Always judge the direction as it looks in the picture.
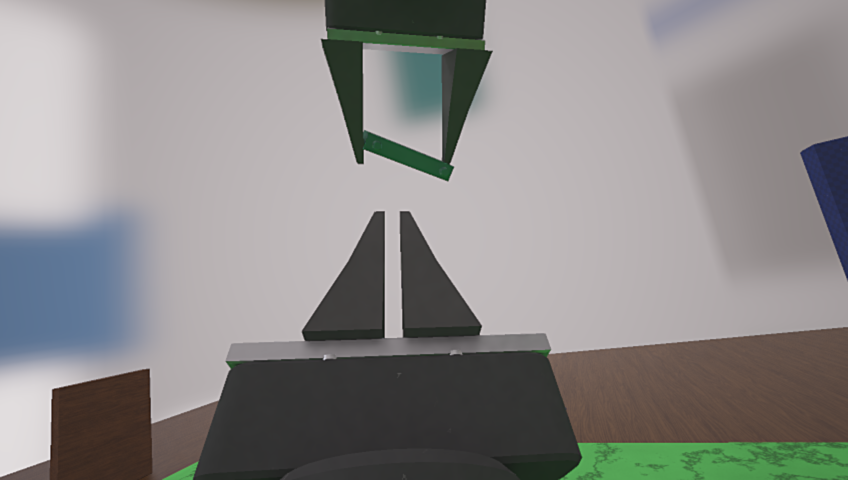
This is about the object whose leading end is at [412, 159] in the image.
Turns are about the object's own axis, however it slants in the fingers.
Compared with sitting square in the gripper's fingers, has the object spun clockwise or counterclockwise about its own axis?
Clockwise
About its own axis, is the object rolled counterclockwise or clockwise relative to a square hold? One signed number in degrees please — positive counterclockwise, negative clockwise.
-20.6
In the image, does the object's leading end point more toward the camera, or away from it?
Toward
